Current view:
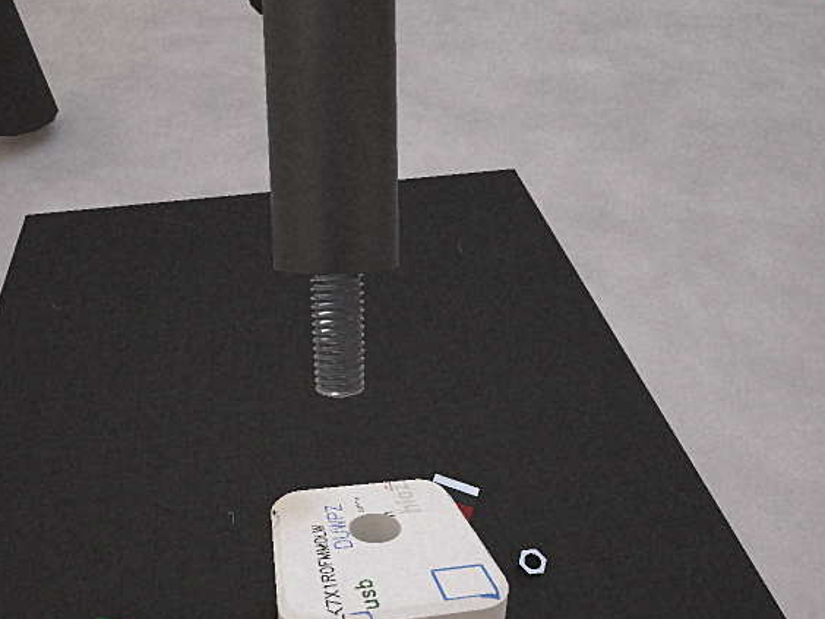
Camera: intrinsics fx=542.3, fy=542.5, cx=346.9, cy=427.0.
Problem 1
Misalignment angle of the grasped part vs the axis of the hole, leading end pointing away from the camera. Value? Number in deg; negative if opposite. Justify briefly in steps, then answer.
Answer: Leading end at (340, 389)
50 mm back along its center line: (331, 96)
If it were straight, that would be at (332, 96)
The difference has a component of 0.0 px nearer to the camera
At about 1.06 px/mm, that's 0.0 / 1.06 = 0.0 mm
Its rear end leans asin(0.0 / 50) = 0° that way
Final answer: 0
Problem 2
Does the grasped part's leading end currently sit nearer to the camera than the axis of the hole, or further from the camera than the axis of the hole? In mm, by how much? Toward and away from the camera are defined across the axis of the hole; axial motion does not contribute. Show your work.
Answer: Leading end at (340, 389), hole at (374, 527)
Gap along the axis ≈ 26.3 mm
Pushed straight in, it lands at (342, 504)
Its miss has a component of 23.8 px further from the camera
Scale that way ≈ 2.6 px/mm
Offset = 23.8 / 2.6 = 9.2 mm
Final answer: 9.2 mm further
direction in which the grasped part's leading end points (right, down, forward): [0.02, 0.92, 0.39]
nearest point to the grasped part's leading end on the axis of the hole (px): (375, 405)
